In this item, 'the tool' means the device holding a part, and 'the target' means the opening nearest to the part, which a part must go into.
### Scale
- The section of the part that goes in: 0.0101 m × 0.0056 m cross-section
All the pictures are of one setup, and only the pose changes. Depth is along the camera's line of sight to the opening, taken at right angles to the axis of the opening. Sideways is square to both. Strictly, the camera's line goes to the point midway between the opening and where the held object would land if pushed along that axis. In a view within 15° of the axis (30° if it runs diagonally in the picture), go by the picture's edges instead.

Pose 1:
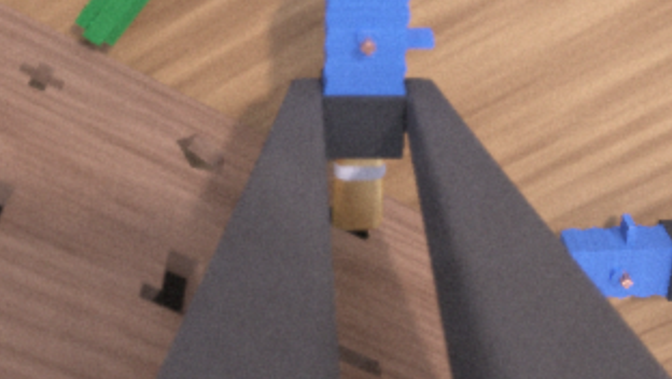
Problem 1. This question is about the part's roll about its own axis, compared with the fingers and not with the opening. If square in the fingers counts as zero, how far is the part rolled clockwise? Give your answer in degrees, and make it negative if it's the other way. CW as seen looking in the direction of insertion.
0
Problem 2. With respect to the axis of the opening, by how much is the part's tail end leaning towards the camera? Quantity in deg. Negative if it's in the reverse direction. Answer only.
16
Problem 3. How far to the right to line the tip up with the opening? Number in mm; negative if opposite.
-1
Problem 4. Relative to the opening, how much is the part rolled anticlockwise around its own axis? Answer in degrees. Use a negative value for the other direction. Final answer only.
1
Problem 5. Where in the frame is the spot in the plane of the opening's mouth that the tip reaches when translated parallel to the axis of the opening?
[349, 229]

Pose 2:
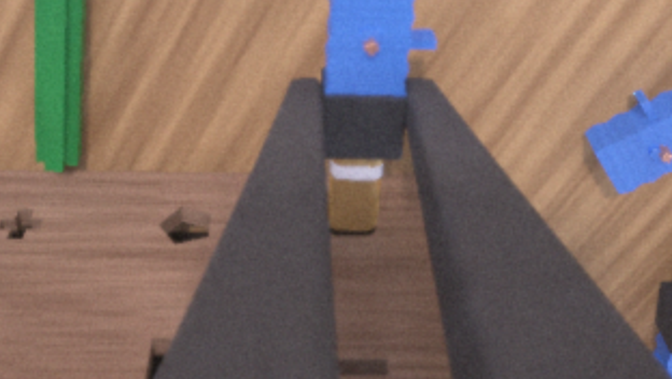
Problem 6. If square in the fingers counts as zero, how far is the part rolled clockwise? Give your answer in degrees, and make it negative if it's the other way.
0
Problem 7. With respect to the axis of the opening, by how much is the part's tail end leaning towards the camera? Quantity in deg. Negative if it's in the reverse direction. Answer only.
-2
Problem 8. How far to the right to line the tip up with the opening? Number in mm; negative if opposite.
0
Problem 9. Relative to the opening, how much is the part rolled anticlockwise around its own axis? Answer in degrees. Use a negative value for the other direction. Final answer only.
0
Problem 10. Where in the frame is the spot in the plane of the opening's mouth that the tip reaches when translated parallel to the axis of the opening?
[350, 236]

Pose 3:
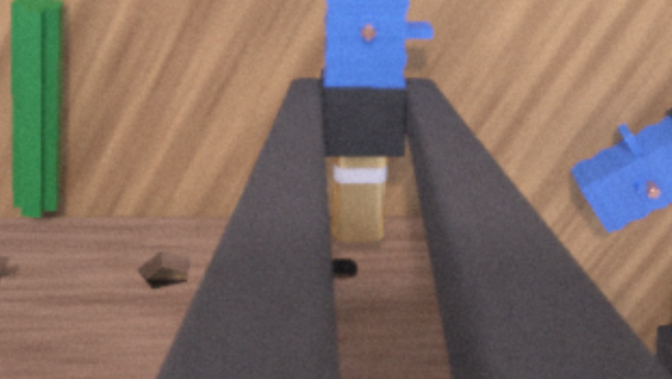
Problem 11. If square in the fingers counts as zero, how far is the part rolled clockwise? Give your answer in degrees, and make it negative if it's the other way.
0
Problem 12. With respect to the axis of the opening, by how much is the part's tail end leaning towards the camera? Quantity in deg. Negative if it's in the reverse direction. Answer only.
-8
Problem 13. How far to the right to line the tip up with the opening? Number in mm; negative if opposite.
-5
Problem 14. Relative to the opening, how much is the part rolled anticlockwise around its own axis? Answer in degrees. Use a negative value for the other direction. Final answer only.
0
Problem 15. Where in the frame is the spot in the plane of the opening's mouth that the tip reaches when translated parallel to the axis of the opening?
[355, 275]

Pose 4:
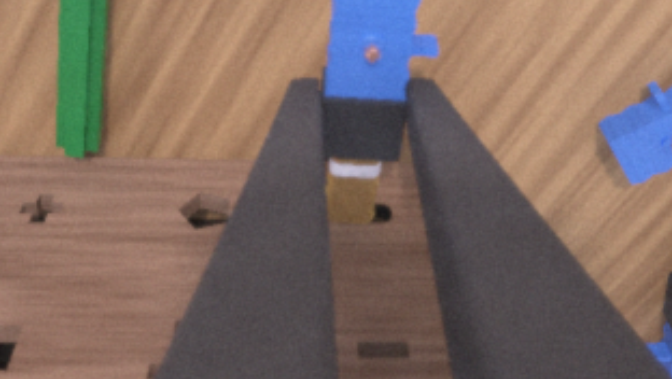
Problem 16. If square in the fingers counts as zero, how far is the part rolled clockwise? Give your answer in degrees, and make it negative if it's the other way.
2
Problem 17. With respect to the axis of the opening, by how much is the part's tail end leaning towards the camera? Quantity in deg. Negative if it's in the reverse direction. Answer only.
2
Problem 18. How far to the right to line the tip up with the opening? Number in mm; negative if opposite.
4
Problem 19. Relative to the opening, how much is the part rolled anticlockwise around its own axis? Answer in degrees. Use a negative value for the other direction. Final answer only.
-2
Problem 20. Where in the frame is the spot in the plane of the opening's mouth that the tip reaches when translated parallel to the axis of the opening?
[347, 224]

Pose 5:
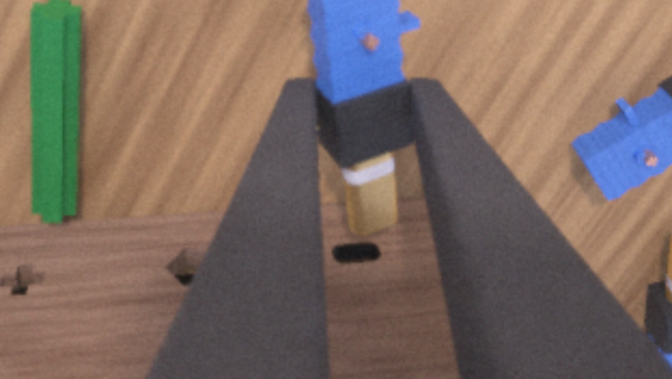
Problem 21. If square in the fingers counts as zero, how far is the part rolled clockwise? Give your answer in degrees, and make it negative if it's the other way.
-22
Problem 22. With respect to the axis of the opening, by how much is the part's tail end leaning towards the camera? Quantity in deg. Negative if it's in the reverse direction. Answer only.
0
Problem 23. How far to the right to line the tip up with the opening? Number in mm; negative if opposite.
-3
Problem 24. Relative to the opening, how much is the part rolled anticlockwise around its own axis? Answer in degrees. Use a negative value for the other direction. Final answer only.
17
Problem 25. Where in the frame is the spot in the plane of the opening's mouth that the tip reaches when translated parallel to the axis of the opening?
[371, 263]

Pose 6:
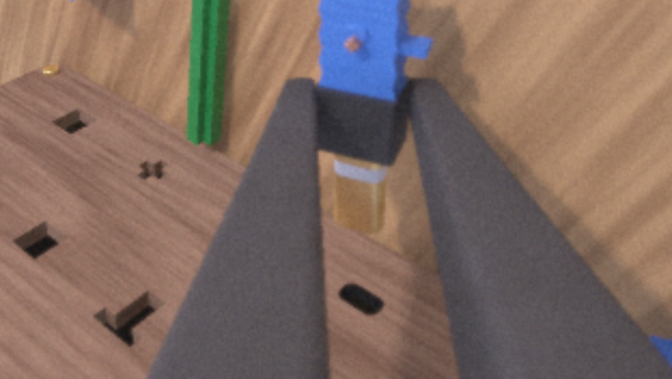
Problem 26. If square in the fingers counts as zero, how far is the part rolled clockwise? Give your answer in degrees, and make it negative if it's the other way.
23
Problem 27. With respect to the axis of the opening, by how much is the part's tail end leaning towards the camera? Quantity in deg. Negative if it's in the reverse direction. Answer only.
-1
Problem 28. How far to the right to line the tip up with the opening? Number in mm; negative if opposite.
1
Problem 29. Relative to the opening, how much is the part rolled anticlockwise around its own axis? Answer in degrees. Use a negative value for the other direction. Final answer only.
18
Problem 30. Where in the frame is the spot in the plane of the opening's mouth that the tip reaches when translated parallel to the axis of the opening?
[355, 303]

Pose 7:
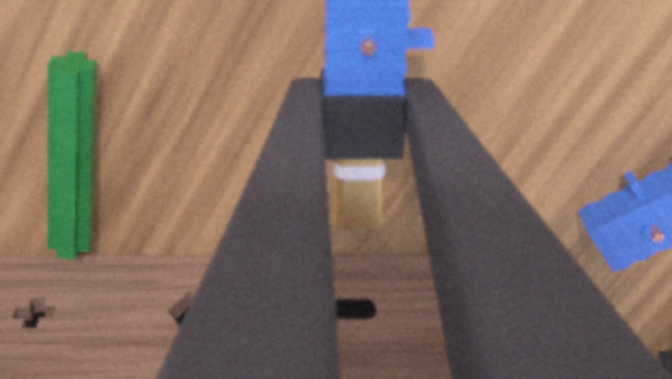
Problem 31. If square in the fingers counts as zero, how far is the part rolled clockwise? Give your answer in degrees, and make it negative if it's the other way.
0
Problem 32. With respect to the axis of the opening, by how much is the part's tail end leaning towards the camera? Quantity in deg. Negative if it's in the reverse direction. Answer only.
0
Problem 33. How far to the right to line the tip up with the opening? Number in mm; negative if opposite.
0
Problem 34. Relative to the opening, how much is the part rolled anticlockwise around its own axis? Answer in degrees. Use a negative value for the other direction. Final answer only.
0
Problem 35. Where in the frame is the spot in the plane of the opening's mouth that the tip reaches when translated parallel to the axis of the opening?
[352, 308]

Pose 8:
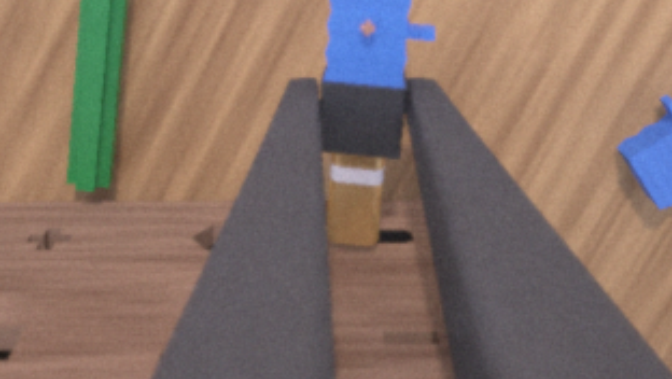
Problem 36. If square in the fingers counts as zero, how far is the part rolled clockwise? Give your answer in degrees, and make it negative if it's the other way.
8
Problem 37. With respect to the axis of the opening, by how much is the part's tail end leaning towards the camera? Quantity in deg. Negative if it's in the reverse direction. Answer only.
1
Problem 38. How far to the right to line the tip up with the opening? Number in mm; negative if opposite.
7
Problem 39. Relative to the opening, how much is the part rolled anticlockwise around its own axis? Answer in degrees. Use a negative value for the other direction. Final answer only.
-8
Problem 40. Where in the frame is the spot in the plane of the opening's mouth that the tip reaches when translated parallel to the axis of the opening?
[351, 250]
